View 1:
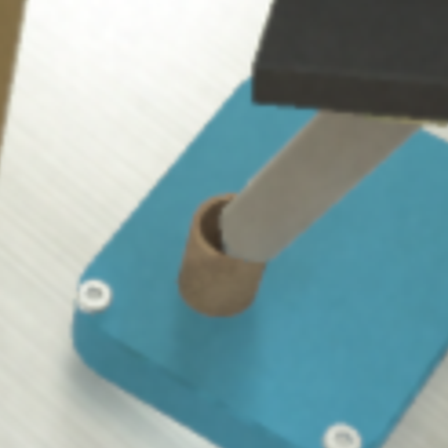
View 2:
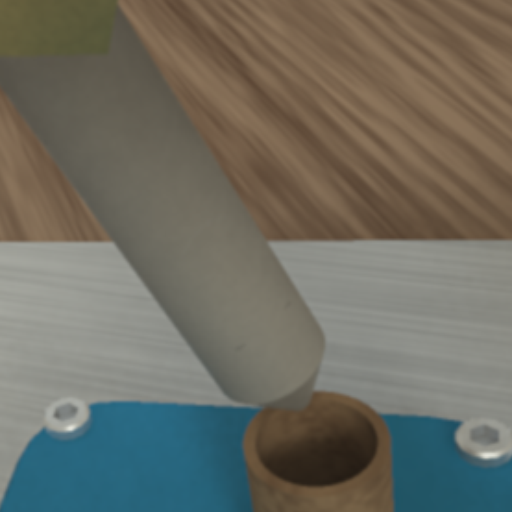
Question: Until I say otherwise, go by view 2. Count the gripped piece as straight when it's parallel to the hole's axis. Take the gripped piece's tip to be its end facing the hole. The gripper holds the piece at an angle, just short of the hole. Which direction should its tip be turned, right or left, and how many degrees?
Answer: Left, 20 degrees

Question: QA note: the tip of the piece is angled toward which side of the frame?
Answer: Right

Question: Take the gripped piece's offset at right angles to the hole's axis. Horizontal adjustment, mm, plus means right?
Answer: 1 mm

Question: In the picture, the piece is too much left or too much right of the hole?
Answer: Too much left

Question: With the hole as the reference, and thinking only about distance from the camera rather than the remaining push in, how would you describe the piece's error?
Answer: Further from the camera than the target

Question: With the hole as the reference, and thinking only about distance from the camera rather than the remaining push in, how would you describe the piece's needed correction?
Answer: Closer to the camera

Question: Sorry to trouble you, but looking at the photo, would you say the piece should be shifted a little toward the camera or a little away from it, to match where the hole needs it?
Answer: toward
